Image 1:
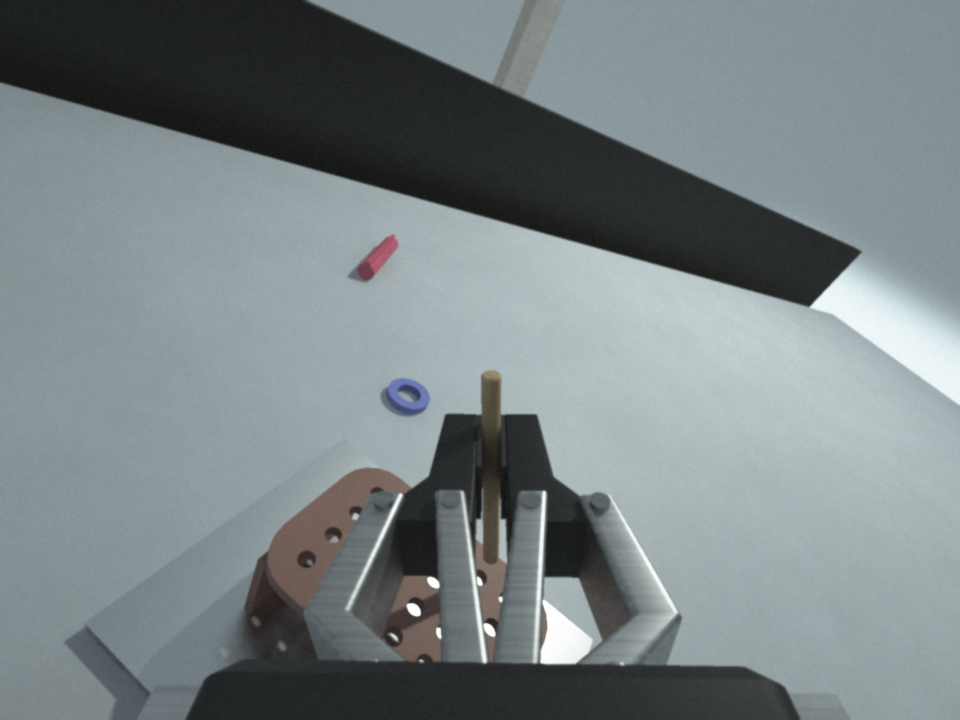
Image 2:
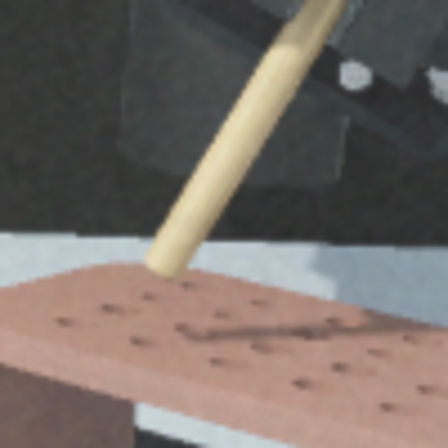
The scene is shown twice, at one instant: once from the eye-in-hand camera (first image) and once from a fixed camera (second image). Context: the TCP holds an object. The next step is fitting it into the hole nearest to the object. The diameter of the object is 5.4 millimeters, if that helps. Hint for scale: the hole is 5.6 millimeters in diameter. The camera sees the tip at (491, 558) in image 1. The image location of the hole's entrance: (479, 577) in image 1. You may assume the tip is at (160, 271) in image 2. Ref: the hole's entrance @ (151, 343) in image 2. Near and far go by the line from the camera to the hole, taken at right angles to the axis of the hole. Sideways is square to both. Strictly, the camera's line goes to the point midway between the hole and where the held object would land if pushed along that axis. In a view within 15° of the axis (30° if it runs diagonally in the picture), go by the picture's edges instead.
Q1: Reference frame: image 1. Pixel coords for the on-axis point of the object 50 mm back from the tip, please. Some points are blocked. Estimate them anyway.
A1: (491, 443)
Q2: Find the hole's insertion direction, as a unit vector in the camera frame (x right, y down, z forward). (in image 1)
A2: [-0.40, 0.75, 0.53]
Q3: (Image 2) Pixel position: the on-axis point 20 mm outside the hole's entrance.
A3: (167, 192)
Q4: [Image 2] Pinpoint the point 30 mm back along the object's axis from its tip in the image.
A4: (278, 76)
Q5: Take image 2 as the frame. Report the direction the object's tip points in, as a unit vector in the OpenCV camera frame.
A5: [-0.48, 0.85, 0.20]
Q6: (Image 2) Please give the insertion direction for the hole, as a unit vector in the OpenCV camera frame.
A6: [-0.10, 0.99, 0.08]
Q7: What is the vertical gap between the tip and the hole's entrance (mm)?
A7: 10 mm
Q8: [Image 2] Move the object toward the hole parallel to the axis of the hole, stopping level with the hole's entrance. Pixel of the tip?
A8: (152, 345)
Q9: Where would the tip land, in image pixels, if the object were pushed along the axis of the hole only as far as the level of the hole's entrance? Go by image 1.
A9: (479, 573)
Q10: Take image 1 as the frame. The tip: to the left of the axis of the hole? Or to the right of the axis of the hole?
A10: Left
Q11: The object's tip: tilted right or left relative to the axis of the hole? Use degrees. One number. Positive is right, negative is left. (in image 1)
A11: 23
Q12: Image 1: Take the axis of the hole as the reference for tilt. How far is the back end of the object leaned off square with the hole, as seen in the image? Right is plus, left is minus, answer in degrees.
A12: -23°
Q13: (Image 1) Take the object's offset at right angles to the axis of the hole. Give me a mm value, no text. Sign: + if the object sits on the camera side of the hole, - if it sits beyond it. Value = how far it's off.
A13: -1
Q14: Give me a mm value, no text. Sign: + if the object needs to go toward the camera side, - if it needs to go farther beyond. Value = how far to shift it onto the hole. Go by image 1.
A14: 1
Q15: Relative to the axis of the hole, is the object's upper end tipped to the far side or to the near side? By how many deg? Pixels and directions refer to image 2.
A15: Near side, 5 degrees
